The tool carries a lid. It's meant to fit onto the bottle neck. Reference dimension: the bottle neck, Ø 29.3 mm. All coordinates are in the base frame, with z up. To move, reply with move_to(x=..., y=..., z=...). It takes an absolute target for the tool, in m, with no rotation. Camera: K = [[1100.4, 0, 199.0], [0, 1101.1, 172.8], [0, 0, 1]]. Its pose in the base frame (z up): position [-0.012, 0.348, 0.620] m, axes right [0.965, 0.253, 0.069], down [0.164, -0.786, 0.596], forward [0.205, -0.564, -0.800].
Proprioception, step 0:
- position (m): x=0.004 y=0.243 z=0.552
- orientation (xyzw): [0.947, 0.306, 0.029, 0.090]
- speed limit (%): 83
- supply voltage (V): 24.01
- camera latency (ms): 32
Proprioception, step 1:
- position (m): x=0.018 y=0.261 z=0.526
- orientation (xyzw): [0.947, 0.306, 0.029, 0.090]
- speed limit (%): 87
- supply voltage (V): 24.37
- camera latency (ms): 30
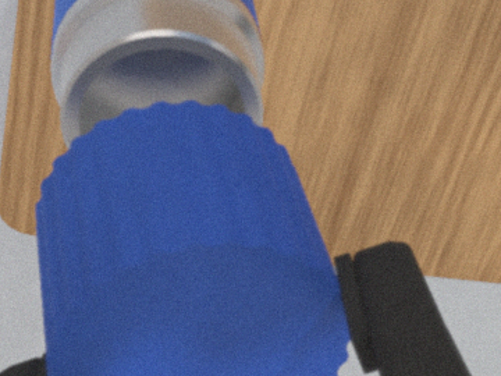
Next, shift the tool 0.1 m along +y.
move_to(x=0.018, y=0.361, z=0.526)

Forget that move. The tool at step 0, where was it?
x=0.004 y=0.243 z=0.552

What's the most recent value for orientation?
[0.947, 0.306, 0.029, 0.090]
